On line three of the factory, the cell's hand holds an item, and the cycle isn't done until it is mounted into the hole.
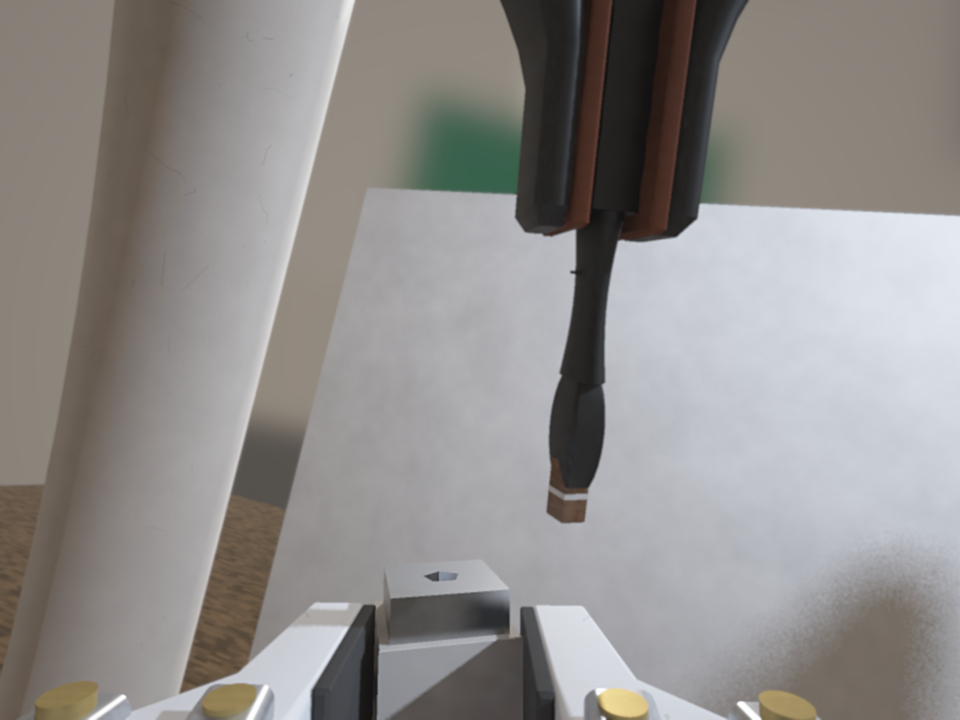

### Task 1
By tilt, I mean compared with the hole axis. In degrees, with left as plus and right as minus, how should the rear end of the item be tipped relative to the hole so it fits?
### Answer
+5°
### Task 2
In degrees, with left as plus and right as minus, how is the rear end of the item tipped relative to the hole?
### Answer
-5°
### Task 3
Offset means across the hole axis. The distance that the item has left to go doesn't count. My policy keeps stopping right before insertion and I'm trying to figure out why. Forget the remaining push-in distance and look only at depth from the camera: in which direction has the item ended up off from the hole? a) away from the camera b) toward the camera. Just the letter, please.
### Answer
b
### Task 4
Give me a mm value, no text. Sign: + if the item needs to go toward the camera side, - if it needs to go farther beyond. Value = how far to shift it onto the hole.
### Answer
-13
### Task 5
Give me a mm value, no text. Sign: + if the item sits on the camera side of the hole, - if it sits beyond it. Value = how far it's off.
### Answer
13
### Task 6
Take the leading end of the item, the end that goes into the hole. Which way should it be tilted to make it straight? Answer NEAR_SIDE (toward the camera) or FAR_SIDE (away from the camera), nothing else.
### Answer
NEAR_SIDE
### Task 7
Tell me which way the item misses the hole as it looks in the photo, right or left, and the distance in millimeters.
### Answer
Right, 18 millimeters
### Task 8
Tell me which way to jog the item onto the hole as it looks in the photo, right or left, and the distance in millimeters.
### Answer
Left, 18 millimeters
